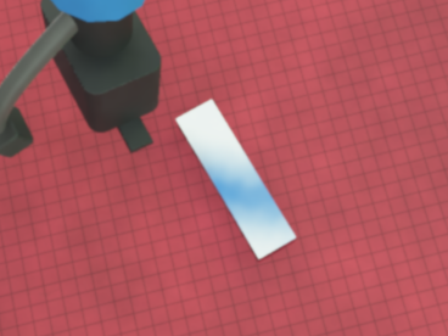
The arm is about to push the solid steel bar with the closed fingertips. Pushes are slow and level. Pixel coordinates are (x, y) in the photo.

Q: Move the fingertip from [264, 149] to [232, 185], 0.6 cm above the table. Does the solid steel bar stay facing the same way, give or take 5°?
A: Yes.
